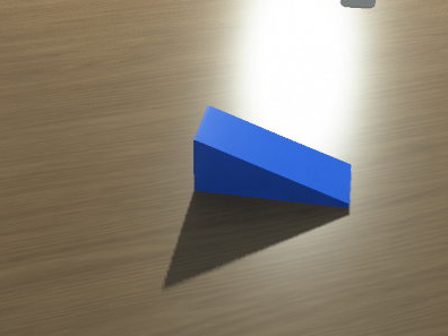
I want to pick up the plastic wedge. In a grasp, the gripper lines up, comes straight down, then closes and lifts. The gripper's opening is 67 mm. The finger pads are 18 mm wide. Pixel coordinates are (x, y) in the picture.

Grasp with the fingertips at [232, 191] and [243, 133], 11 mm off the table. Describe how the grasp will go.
It's held firmly, and lifts cleanly.
